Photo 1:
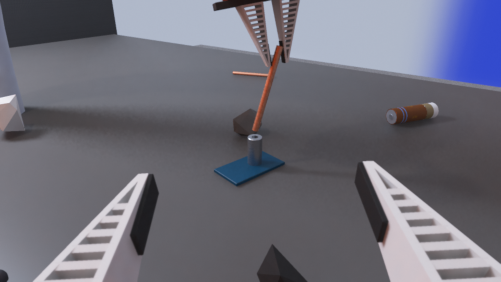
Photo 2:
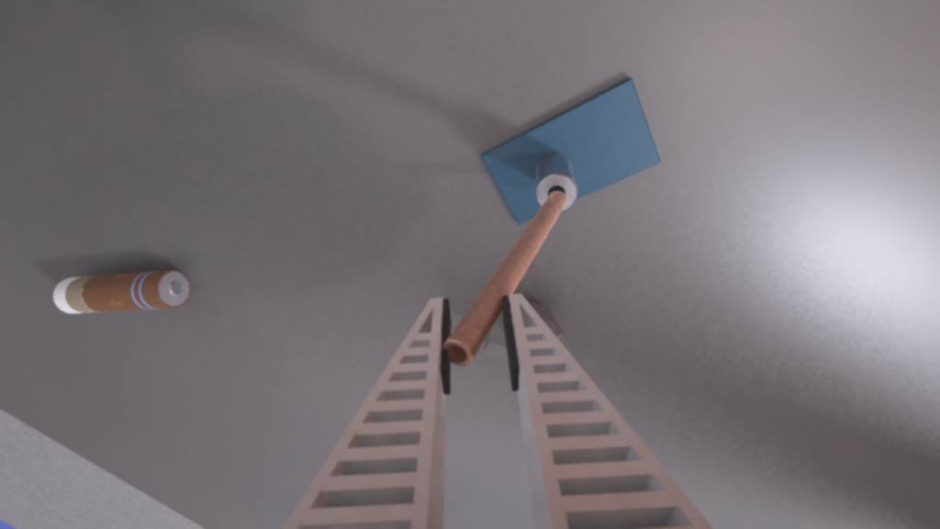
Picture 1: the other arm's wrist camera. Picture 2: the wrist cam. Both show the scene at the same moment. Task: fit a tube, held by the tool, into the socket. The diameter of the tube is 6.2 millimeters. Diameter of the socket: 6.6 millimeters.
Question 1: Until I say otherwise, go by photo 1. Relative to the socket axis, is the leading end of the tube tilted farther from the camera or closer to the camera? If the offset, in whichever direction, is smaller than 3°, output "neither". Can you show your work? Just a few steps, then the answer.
If it were straight, the tube would be seen about 67° from end-on
It's seen about 72° from end-on
Its rear end leans 72 - 67 = 5° farther from the camera, so its leading end points closer to the camera
Final answer: Closer

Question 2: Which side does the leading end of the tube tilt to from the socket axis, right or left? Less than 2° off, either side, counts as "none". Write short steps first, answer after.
Leading end at (255, 130)
50 mm back along its center line: (269, 80)
If it were straight, that would be at (255, 79)
The difference has a component of 14.1 px right
At about 1.09 px/mm, that's 14.1 / 1.09 = 12.9 mm
Its rear end leans asin(12.9 / 50) = 15° that way, so its leading end points left
Final answer: Left

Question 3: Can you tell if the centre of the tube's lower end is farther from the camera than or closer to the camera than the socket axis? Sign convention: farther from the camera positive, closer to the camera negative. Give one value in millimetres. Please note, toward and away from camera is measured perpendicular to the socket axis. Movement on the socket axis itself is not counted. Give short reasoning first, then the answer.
Photo 1: leading end at (255, 130), socket at (254, 136)
Photo 2: leading end at (557, 199), socket at (556, 194)
Let g be the gap along the axis, d the offset away from photo 1's camera, and s the offset to the right in photo 1
s ≈ 0.2 mm
In photo 1 it looks 6.6 mm out along the axis: 0.91 g + 0.41 d = 6.6
In photo 2 it looks 1.9 mm out along the axis: 0.35 g + 0.85 d - 0.4 s = 1.9
Solving: g = 7.6 mm, d = -0.8 mm
Final answer: -0.8
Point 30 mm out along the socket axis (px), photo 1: (255, 108)
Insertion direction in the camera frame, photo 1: [0.00, 0.91, 0.42]
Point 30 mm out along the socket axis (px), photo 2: (561, 229)
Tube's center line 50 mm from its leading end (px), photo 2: (511, 270)
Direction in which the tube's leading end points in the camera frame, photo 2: [0.40, -0.47, 0.79]
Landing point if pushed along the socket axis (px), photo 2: (556, 191)
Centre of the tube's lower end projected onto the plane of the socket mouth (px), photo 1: (255, 137)
